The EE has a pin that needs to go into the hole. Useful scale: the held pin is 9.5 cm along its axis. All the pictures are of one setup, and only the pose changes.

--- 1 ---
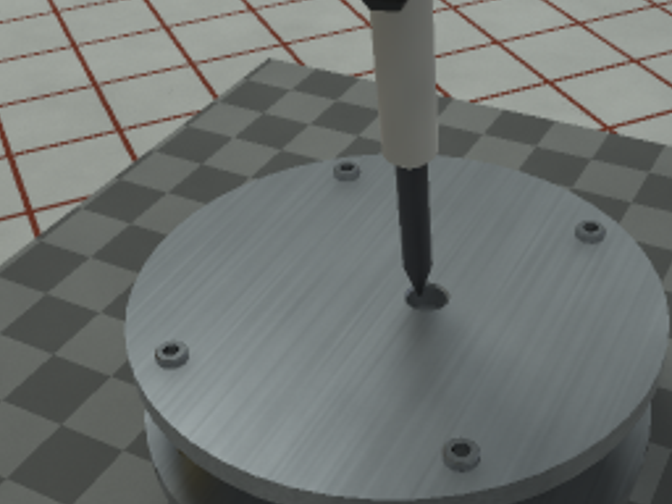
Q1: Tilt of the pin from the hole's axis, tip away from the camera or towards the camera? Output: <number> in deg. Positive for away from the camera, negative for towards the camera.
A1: 8
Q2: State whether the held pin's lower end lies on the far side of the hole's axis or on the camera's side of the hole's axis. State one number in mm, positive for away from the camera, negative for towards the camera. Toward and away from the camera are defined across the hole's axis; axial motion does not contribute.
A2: 0.3
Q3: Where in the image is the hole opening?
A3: (427, 296)
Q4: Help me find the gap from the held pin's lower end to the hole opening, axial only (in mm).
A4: 0.2

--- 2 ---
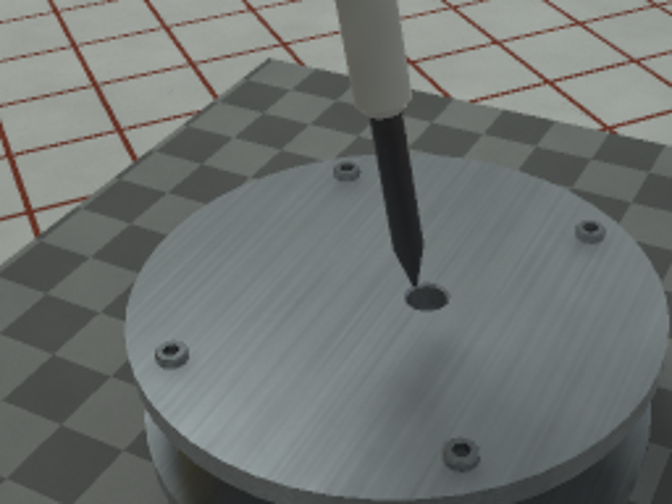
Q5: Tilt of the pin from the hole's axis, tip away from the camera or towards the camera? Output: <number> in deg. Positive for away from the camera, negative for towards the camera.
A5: -7
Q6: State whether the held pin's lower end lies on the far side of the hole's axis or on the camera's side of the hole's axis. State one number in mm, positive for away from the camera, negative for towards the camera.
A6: -9.1
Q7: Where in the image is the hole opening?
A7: (427, 296)
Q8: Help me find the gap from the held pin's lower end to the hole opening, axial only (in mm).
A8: 9.8

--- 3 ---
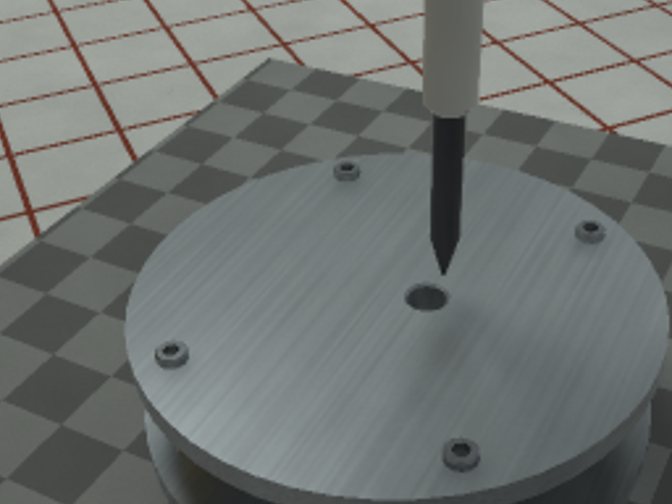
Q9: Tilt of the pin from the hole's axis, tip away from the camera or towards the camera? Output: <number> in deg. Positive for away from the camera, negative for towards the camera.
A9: -3
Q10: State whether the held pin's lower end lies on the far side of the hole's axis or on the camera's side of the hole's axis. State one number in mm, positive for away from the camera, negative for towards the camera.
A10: 0.4
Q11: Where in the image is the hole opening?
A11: (427, 296)
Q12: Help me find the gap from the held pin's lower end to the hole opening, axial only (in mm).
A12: 5.5

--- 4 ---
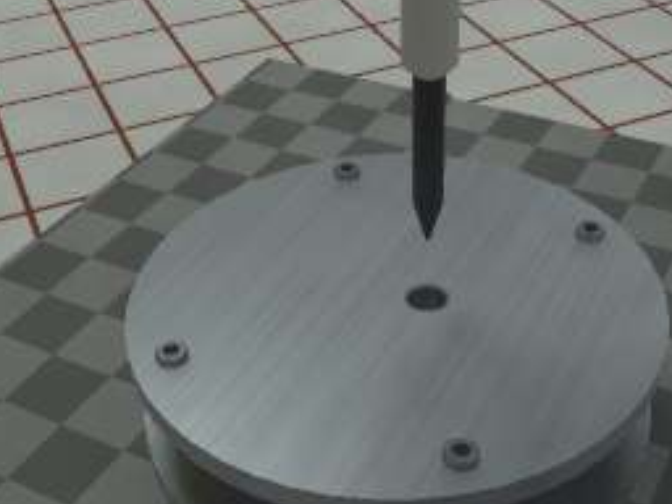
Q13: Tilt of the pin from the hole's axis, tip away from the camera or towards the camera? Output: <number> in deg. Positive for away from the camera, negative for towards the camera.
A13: 0
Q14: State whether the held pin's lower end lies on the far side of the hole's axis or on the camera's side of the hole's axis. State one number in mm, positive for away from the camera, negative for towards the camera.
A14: 0.0
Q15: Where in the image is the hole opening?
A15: (427, 296)
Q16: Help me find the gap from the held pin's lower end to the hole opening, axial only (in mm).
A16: 14.2

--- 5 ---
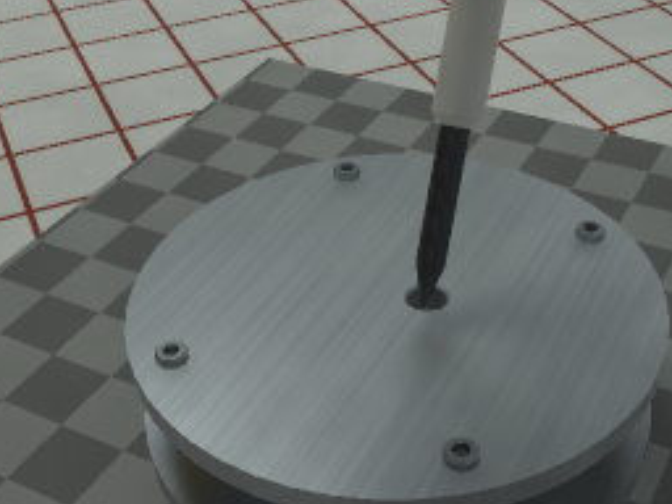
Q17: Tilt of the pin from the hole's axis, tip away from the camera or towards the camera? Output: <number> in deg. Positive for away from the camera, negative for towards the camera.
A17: -27
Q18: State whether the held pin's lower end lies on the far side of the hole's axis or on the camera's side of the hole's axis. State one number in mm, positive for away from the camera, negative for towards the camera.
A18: -6.8
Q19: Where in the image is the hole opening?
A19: (427, 296)
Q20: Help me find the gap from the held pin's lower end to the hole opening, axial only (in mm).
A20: 2.9

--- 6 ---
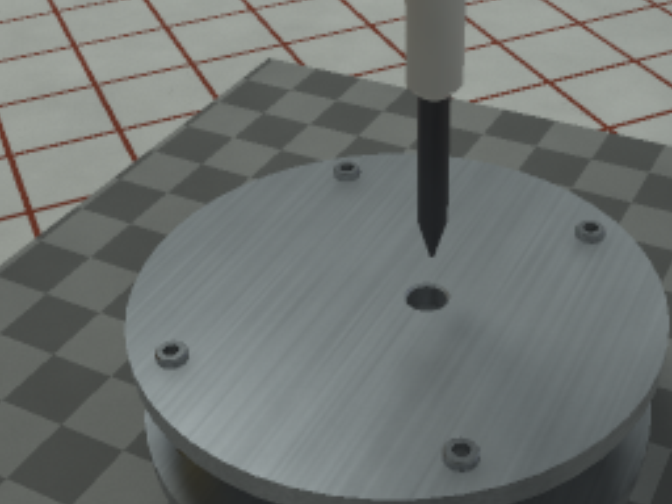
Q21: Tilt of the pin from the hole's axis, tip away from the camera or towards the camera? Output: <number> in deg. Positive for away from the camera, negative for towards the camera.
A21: 0
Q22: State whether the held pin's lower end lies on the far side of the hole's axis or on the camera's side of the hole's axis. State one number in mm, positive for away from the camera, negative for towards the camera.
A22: -1.0
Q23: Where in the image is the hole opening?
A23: (427, 296)
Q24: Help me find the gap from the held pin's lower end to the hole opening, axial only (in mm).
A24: 10.8

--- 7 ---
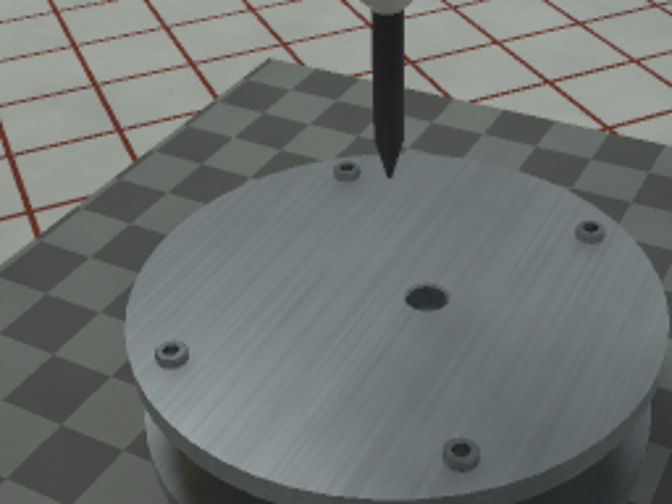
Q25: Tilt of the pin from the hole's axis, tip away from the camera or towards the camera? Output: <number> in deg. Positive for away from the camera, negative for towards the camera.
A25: 1
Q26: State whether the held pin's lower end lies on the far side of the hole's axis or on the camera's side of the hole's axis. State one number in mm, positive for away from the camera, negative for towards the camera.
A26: 9.2
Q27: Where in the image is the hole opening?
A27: (427, 296)
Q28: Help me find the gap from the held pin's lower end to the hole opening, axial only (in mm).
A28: 22.3

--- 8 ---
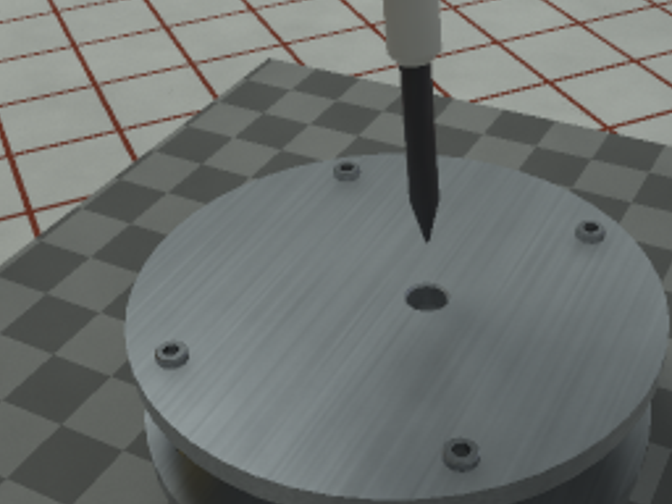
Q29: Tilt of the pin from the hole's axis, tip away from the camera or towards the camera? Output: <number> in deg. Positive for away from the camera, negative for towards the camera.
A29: -12
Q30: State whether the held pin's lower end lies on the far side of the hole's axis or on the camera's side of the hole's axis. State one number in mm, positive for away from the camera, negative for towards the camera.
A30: 2.2
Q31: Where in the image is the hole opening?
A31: (427, 296)
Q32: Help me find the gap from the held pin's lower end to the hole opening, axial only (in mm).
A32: 12.0
